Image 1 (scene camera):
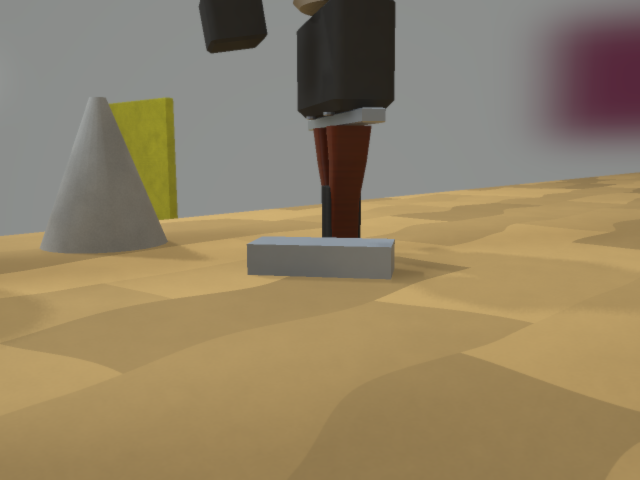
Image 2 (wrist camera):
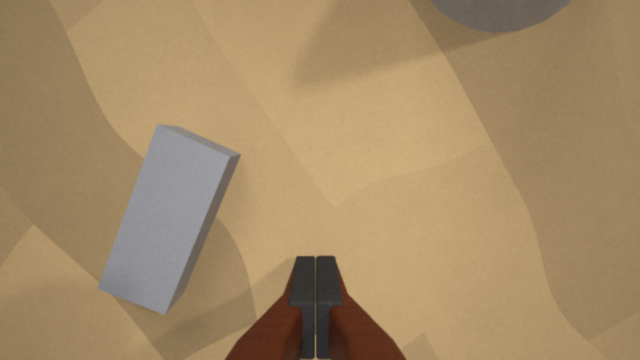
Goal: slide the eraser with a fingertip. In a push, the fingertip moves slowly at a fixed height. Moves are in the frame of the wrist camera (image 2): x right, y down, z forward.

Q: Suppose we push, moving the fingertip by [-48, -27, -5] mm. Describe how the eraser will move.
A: It slides, and turns counterclockwise by about 25° (seen from above).

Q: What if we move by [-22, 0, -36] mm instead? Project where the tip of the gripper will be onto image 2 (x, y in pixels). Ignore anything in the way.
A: [218, 334]

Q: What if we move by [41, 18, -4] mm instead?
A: [435, 332]
